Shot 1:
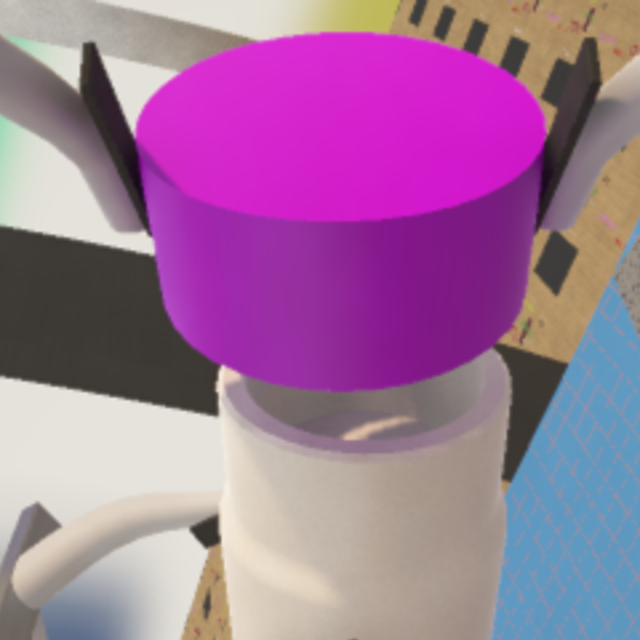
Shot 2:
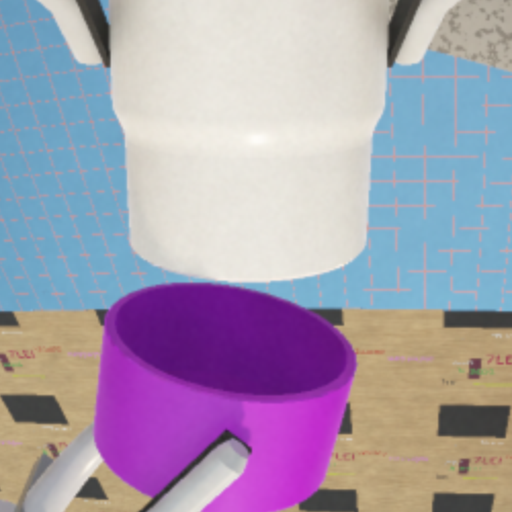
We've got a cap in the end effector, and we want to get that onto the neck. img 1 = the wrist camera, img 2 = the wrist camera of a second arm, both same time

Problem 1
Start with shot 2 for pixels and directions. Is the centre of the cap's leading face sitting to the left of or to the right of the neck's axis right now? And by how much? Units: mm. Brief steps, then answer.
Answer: Leading end at [232, 333], neck at [248, 239]
Gap along the axis ≈ 15.7 mm
Pushed straight on, it lands at [232, 244]
Its miss has a component of 16.1 px to the left
Scale that way ≈ 6.24 px/mm
Offset = 16.1 / 6.24 = 2.6 mm
Answer: Left, 2.6 mm

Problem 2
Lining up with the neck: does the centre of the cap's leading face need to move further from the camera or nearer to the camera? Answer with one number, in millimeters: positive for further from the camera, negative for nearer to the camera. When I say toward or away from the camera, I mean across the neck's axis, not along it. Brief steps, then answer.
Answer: Shot 2: leading end at [232, 333], neck at [248, 239]
Shot 1: leading end at [343, 270], neck at [364, 370]
Let g be the gap along the axis, d the offset away from shot 2's camera, and s the offset to the right in shot 2
s ≈ -2.6 mm
In shot 2 it looks 15.7 mm out along the axis: 0.95 g - 0.33 d = 15.7
In shot 1 it looks -2.5 mm across the axis (right is positive): 1.0 d + 0.01 s = -2.5
Solving: g = 15.7 mm, d = -2.5 mm
Answer: 2.5

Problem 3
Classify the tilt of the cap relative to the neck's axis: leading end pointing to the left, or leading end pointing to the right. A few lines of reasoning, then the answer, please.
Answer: Leading end at [232, 333]
20 mm back along its center line: [213, 432]
If it were straight, that would be at [233, 433]
The difference has a component of 19.8 px to the left
At about 5.56 px/mm, that's 19.8 / 5.56 = 3.6 mm
Its tail end leans asin(3.6 / 20) = 10° that way, so its leading end points to the right
Answer: Right
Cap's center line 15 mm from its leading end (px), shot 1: [341, 162]
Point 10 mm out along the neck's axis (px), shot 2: [247, 296]
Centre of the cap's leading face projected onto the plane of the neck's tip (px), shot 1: [345, 380]

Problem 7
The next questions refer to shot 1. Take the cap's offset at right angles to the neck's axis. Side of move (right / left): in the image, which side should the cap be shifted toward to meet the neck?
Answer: Right

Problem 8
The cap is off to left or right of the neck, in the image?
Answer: Left
